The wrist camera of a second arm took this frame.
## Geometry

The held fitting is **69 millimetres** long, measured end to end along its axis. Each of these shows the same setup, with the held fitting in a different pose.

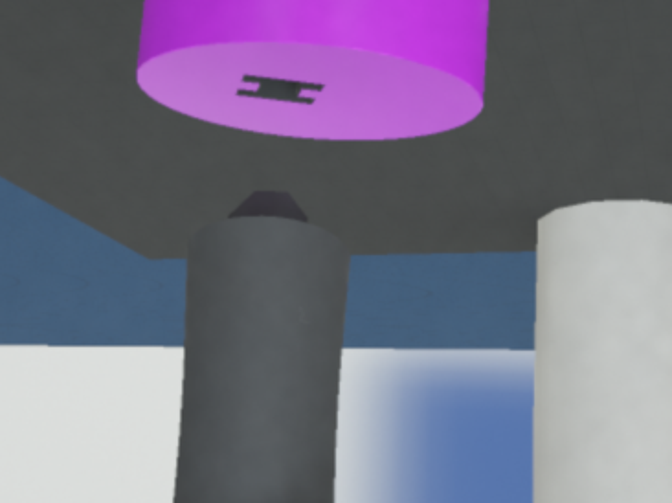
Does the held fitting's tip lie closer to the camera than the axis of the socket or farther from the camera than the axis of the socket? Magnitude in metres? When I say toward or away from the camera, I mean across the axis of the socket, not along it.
Closer, 0.0039 m
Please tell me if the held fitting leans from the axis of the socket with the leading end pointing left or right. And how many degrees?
Left, 1°
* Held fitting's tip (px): [272, 198]
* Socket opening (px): [279, 90]

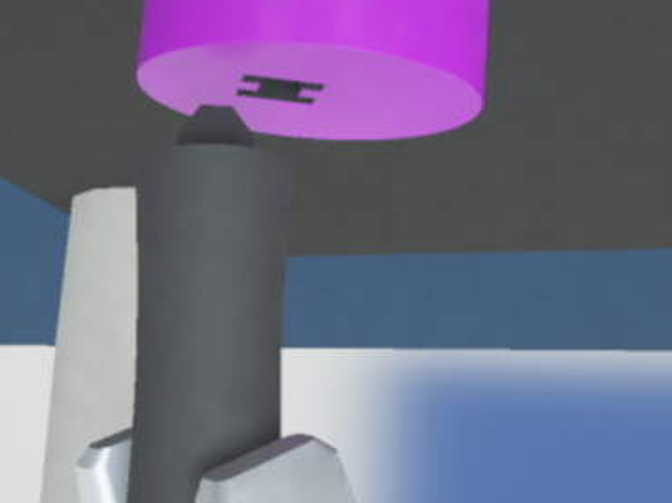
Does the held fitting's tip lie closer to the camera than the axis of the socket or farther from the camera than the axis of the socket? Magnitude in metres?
Closer, 0.0020 m
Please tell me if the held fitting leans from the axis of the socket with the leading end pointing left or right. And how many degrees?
Left, 4°
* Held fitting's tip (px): [215, 109]
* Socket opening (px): [279, 90]

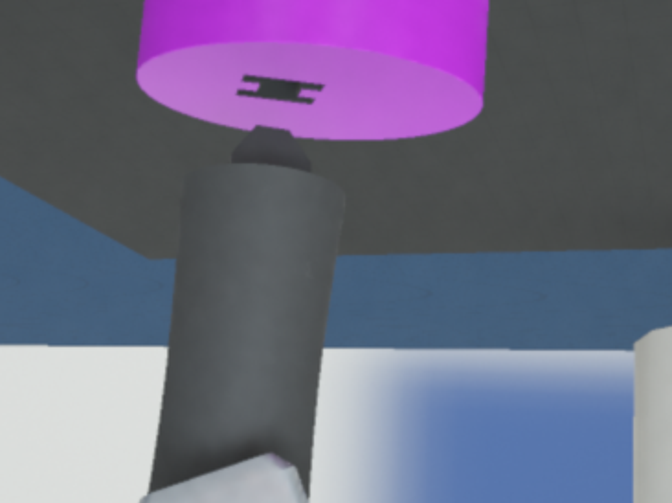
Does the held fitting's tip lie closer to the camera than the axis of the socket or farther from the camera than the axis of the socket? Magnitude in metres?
Closer, 0.0060 m
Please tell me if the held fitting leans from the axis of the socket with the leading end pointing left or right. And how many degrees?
Right, 1°
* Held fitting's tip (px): [270, 132]
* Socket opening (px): [279, 90]

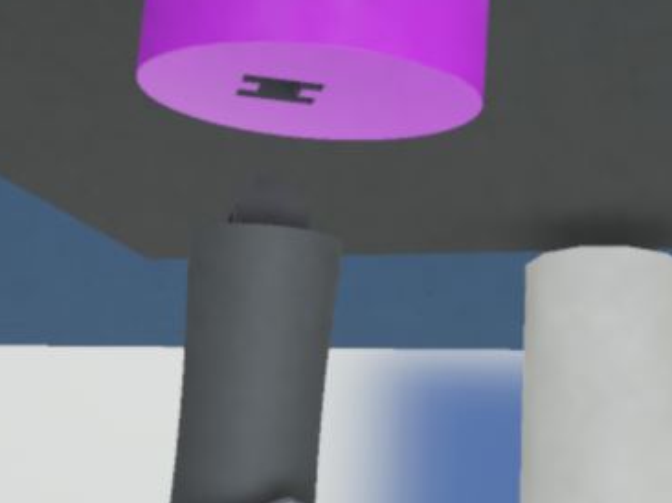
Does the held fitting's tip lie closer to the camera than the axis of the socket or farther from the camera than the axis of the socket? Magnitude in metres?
0.0000 m
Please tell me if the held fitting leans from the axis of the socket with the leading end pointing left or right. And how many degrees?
0°
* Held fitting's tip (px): [271, 180]
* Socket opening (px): [279, 90]

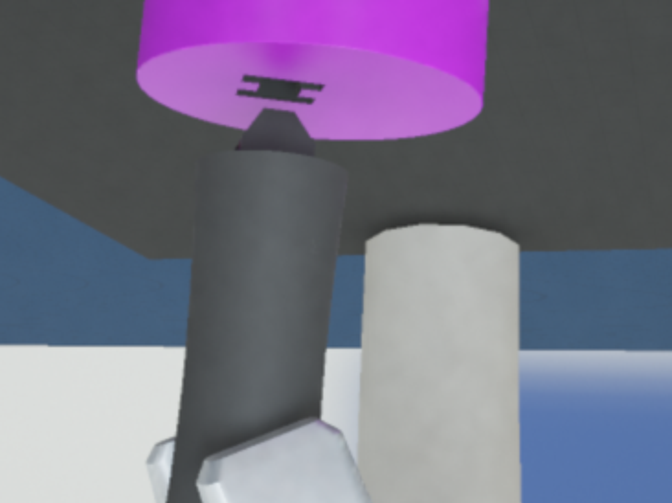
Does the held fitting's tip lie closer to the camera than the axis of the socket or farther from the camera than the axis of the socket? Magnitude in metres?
Farther, 0.0001 m
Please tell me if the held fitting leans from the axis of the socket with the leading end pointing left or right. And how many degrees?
0°
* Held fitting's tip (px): [276, 112]
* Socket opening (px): [279, 90]

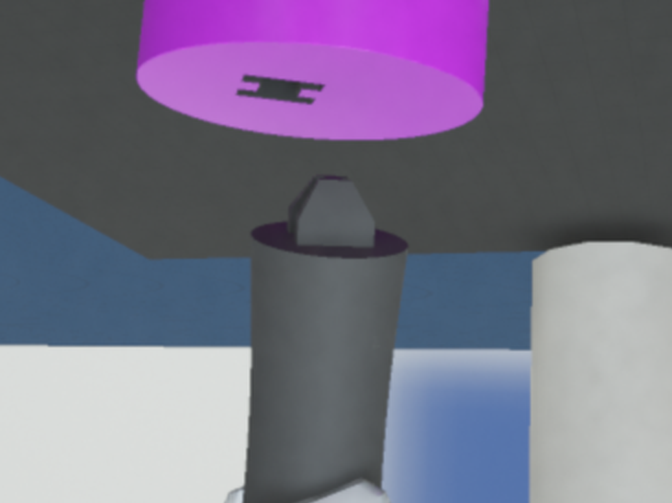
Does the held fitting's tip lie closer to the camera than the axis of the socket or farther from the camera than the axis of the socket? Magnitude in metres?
Closer, 0.0036 m
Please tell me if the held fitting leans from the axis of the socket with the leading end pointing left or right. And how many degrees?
Left, 1°
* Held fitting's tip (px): [333, 177]
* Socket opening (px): [279, 90]

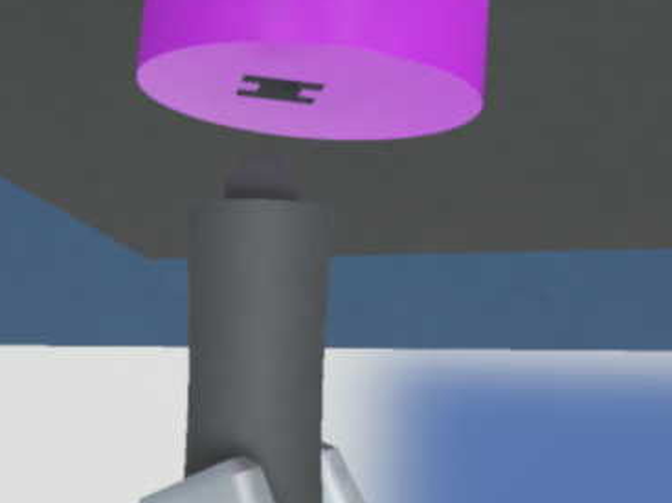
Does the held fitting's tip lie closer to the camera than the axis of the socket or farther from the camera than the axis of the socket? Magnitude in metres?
Farther, 0.0030 m
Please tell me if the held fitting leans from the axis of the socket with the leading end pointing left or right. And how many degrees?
Left, 3°
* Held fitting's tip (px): [262, 153]
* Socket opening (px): [279, 90]

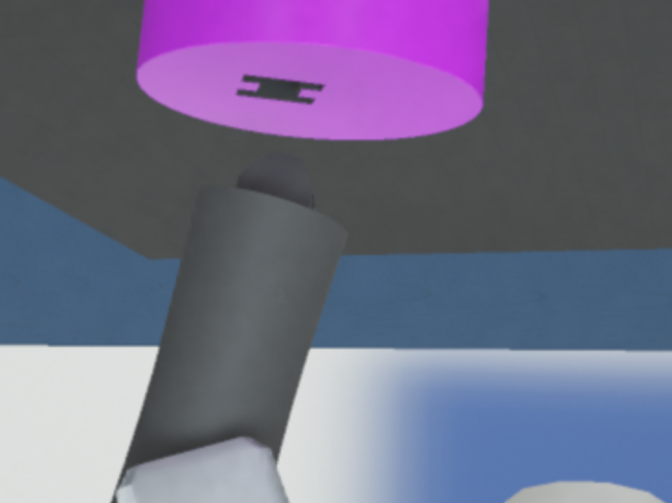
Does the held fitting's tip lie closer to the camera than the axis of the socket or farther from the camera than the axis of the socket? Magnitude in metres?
Closer, 0.0015 m
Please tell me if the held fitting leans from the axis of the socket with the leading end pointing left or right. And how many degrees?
Right, 11°
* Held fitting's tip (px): [288, 158]
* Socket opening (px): [279, 90]
